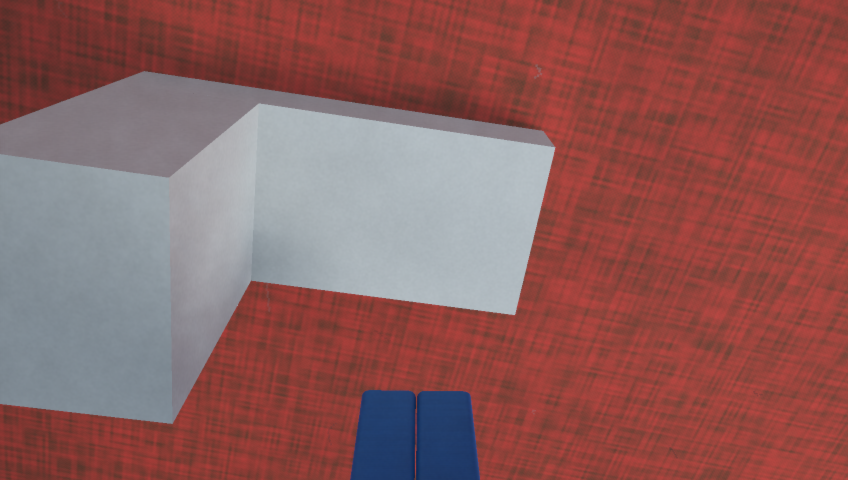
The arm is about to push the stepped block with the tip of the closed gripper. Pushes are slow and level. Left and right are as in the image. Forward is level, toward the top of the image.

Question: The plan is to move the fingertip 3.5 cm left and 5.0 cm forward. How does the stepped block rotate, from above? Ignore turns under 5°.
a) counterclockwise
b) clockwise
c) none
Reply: a

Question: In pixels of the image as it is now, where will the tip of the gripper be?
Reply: [191, 157]

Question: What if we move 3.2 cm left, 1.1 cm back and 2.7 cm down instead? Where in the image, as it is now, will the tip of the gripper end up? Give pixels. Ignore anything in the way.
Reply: [284, 375]

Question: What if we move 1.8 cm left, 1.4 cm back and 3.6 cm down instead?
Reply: [344, 363]

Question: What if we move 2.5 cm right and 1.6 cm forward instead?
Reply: [558, 337]

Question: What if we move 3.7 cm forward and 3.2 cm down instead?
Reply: [416, 174]
